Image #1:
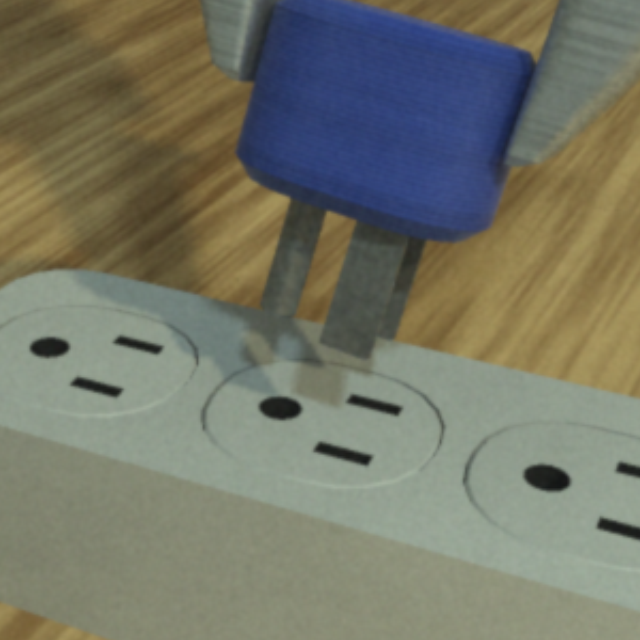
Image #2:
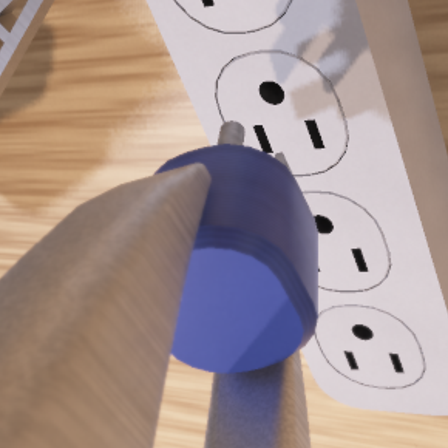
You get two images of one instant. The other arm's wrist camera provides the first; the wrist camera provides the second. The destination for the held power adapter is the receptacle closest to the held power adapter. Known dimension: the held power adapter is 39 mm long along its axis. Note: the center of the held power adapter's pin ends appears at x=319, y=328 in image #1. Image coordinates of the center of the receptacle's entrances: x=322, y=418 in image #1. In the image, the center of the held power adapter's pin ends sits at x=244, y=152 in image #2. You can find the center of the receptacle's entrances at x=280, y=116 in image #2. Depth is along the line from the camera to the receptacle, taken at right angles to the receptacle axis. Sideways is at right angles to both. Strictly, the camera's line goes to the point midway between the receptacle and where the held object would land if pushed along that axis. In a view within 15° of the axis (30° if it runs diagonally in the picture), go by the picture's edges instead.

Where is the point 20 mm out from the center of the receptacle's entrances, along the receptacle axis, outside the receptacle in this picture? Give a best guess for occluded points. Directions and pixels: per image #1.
x=333, y=284
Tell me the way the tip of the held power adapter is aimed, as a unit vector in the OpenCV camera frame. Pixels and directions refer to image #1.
[-0.25, 0.92, 0.31]
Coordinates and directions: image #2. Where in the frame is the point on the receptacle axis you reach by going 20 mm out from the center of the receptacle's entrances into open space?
x=241, y=172
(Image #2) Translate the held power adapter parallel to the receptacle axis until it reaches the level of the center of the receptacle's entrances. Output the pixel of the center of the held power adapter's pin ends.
x=272, y=114
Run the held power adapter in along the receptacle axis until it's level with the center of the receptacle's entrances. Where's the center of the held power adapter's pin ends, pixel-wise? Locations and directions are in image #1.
x=311, y=423
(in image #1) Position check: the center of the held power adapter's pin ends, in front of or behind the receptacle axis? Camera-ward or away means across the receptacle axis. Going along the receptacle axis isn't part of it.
in front
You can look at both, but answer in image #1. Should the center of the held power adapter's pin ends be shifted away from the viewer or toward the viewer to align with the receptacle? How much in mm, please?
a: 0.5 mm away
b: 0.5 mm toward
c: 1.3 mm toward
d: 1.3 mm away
d
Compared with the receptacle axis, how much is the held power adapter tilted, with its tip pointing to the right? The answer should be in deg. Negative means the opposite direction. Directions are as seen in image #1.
-12
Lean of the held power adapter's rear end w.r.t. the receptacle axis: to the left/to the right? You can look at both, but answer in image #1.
right
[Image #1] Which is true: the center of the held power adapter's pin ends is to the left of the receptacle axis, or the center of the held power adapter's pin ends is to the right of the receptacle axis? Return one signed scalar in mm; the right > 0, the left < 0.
-1.3
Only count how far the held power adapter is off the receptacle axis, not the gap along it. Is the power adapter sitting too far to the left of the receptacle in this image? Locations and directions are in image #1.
Yes
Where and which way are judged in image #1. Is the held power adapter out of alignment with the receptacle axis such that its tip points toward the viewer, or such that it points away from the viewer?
toward
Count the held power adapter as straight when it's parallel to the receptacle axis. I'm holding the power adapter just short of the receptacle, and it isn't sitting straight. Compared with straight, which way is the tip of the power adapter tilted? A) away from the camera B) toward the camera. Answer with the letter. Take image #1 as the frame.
B
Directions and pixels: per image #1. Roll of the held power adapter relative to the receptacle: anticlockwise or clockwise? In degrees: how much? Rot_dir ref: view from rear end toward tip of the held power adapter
1° anticlockwise
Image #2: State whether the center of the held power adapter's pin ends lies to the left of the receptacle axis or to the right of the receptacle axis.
left
